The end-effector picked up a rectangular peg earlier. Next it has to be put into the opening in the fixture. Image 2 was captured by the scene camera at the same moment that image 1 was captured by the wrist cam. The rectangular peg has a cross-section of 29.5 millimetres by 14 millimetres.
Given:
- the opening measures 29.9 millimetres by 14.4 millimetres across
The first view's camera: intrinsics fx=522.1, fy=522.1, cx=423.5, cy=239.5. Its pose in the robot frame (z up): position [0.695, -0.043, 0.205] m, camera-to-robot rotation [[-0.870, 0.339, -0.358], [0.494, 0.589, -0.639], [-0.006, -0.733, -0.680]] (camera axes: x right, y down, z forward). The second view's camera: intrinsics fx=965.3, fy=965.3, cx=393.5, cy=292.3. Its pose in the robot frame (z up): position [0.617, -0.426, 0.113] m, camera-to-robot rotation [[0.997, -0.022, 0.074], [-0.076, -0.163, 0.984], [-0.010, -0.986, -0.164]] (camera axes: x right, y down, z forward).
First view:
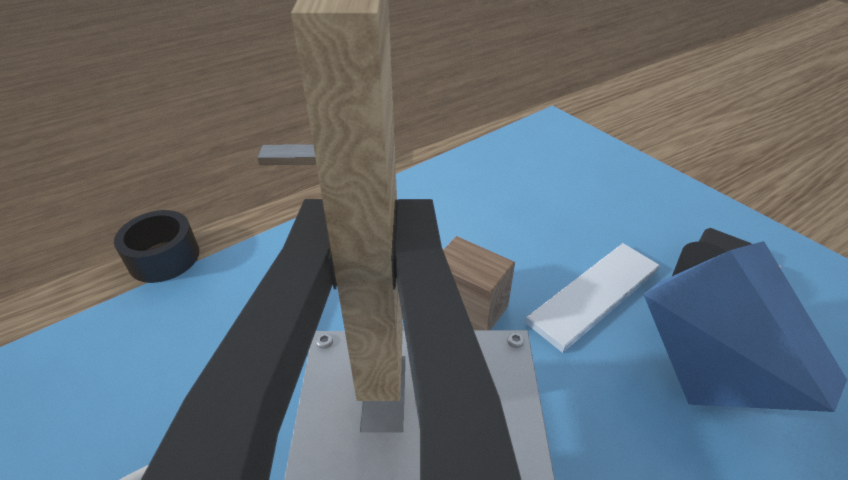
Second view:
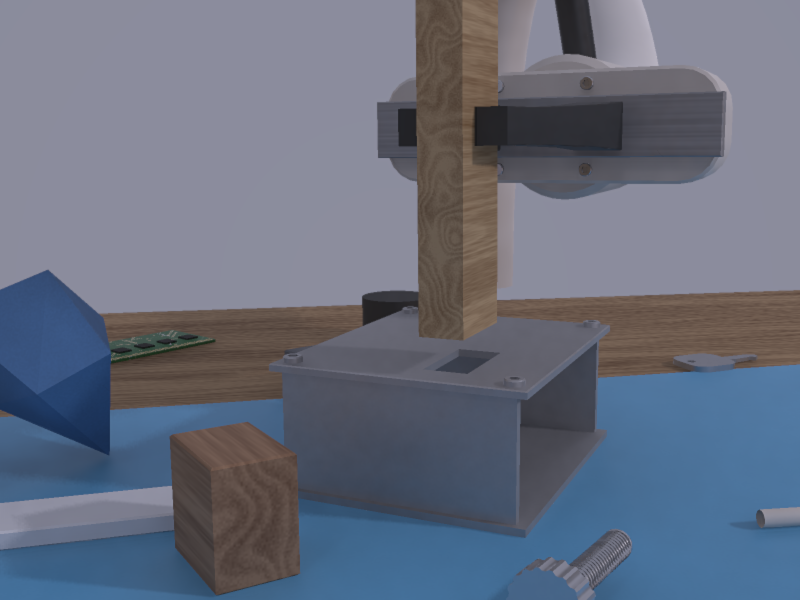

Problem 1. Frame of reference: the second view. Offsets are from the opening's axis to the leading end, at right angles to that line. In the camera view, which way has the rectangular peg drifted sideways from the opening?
To the left
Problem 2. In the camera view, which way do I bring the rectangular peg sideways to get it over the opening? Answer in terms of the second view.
To the right
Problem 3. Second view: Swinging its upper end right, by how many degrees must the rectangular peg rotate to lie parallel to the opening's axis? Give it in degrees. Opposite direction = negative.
0
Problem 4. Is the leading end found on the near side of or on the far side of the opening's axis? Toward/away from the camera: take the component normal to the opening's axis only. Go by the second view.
near side
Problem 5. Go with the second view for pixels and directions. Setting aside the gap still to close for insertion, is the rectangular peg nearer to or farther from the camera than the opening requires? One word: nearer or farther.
nearer
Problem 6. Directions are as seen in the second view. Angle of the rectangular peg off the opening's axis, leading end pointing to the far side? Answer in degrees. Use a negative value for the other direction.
0
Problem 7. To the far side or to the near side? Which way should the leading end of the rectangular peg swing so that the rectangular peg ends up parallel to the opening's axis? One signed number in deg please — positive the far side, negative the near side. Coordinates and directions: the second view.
0
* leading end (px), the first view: (381, 361)
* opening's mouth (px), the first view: (384, 391)
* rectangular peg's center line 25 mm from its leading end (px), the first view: (376, 315)
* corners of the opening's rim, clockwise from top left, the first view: (366, 355), (405, 355), (403, 432), (359, 432)
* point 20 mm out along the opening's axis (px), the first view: (380, 358)
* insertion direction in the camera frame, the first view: [0.01, 0.73, 0.68]
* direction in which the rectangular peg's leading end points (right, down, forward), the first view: [0.00, 0.73, 0.68]
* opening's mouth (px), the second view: (463, 360)
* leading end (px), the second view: (459, 329)
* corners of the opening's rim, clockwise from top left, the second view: (422, 369), (459, 349), (500, 352), (467, 373)
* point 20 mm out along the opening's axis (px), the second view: (463, 297)
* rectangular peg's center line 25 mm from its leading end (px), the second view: (459, 247)
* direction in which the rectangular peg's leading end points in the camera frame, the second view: [0.01, 0.99, 0.16]
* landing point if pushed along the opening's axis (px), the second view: (459, 364)
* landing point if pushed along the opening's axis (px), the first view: (383, 379)
